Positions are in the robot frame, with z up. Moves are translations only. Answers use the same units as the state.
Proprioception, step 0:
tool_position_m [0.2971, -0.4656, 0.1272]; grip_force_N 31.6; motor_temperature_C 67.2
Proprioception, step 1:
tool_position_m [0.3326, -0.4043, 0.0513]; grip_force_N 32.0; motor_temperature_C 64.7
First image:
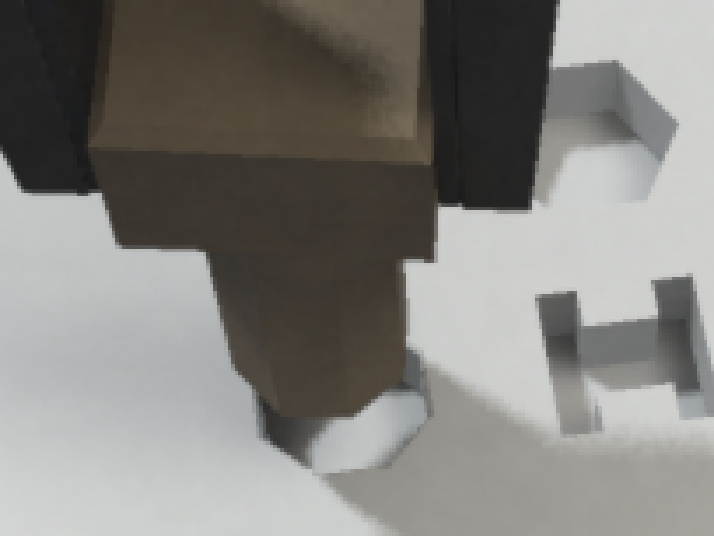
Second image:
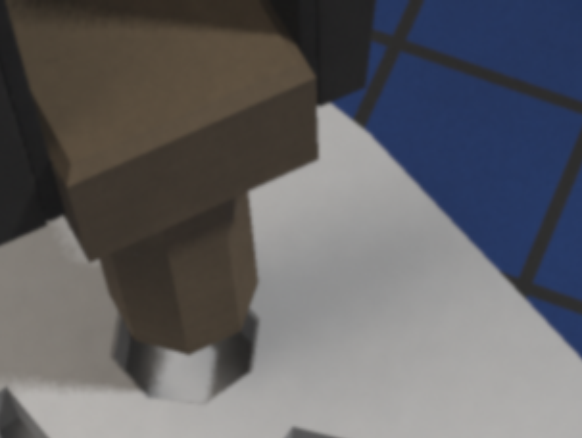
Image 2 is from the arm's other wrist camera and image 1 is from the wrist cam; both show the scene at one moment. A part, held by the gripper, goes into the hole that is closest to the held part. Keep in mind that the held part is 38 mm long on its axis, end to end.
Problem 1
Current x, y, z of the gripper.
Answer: [0.3326, -0.4043, 0.0513]

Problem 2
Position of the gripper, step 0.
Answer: [0.2971, -0.4656, 0.1272]

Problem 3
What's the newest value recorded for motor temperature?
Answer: 64.7 C

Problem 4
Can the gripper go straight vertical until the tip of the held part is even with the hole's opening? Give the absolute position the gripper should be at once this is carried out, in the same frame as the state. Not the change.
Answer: [0.3326, -0.4043, 0.0430]
